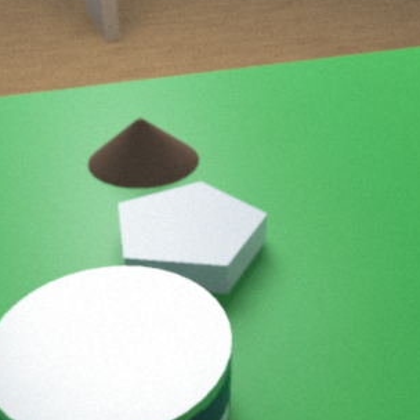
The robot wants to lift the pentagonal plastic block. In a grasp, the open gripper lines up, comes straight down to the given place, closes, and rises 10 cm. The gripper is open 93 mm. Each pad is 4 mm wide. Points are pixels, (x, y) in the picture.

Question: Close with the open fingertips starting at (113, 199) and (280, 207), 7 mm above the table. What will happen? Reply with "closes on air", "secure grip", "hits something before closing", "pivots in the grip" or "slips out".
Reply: slips out
